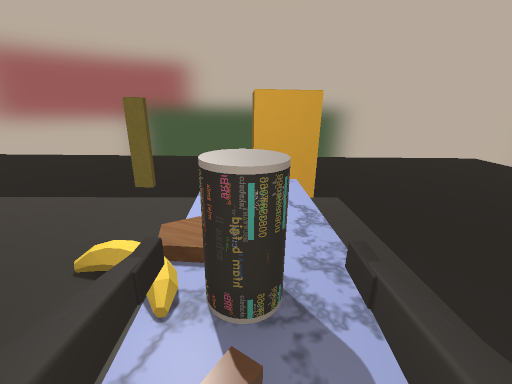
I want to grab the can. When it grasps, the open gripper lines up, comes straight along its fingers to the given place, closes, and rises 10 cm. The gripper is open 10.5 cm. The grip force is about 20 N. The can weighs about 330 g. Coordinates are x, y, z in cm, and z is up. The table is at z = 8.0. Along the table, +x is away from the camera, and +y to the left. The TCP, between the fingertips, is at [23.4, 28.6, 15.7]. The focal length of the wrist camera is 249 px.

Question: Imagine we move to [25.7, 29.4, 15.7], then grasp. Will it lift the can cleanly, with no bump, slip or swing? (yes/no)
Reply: no

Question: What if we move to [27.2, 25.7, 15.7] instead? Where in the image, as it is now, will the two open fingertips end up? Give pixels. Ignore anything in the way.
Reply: [222, 223] and [368, 225]

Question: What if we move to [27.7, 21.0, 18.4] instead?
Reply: [288, 185] and [437, 188]

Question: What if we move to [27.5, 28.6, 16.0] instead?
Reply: [182, 215] and [327, 218]

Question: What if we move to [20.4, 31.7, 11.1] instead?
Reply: [91, 358] and [294, 362]

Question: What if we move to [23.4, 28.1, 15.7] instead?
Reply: [171, 251] and [354, 254]

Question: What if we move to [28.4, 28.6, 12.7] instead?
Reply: [189, 249] and [320, 251]

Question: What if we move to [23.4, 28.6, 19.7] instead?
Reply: [155, 183] and [356, 186]

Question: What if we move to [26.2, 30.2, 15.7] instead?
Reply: [153, 228] and [308, 231]
